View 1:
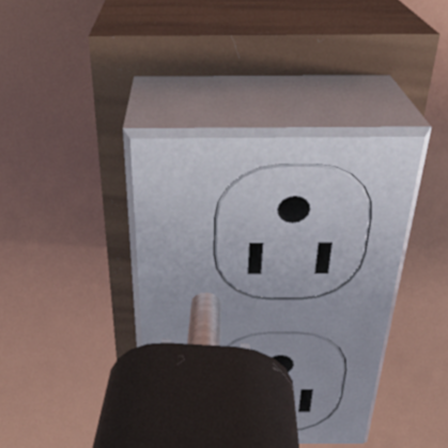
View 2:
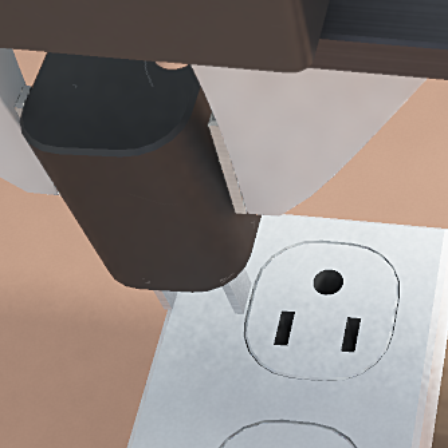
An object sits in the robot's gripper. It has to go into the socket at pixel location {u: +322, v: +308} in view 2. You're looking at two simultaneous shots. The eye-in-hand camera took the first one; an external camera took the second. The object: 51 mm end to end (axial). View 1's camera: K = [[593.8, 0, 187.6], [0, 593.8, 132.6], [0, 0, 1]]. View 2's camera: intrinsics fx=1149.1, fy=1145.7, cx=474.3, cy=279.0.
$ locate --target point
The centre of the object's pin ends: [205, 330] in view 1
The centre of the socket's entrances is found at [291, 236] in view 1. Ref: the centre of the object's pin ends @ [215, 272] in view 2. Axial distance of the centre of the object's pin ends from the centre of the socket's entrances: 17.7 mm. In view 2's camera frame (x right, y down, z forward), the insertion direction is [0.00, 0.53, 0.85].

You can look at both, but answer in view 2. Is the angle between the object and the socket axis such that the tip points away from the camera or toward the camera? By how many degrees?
2 degrees toward
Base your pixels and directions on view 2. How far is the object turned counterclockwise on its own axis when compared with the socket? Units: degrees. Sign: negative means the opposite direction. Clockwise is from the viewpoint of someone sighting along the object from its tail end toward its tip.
0
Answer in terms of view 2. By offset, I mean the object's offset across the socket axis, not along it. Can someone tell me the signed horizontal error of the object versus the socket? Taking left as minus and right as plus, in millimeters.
-17 mm
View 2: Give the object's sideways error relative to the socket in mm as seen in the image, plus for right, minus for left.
-17 mm
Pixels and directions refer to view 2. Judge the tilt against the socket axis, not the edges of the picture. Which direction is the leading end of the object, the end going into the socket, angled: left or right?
right
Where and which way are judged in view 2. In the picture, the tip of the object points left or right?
right
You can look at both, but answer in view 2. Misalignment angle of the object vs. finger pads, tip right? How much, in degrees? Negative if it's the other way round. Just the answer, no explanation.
4
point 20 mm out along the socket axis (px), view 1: [311, 316]
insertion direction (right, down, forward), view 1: [0.00, -0.46, 0.89]
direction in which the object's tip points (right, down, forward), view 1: [0.07, -0.45, 0.89]
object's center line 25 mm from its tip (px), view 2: [173, 186]
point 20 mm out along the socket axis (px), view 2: [309, 250]
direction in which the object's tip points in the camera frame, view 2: [0.08, 0.54, 0.84]
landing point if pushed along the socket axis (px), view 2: [234, 322]
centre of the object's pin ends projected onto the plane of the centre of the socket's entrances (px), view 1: [203, 258]
